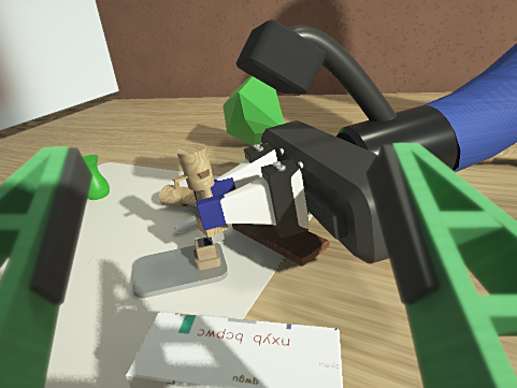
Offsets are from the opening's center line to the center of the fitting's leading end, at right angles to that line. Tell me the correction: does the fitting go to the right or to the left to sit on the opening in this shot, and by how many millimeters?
To the left, 8.0 millimeters

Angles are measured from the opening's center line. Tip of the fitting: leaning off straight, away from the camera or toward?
Toward

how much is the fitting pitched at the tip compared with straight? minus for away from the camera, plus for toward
+5°

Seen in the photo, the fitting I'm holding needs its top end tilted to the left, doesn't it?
No

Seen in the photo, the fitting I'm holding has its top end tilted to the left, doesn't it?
Yes
